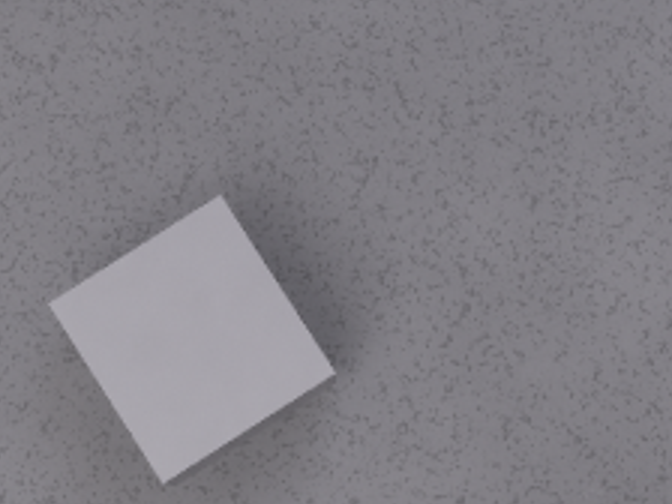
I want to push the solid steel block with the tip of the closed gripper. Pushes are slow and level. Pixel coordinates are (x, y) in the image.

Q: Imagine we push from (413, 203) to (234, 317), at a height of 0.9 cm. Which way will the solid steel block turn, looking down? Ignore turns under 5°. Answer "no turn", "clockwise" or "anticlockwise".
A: no turn
